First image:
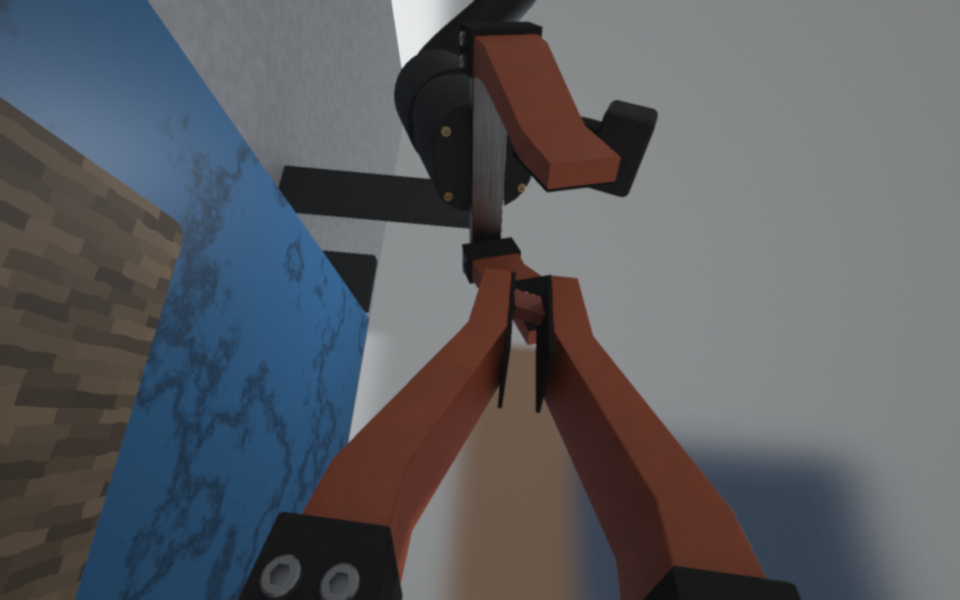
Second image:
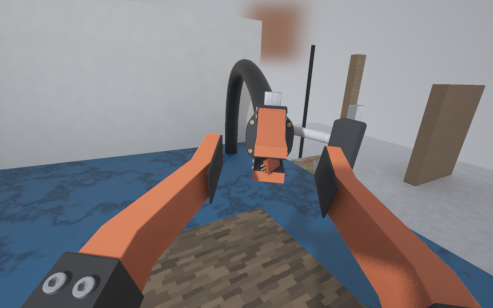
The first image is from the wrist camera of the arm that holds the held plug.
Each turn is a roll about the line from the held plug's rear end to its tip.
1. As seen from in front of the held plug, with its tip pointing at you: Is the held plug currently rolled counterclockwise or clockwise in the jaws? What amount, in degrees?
Counterclockwise, 10°
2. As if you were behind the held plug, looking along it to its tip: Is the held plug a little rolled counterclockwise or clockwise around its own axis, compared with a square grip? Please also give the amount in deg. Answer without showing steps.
Clockwise, 10°
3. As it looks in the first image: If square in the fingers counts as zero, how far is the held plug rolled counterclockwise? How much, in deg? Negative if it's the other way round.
-10
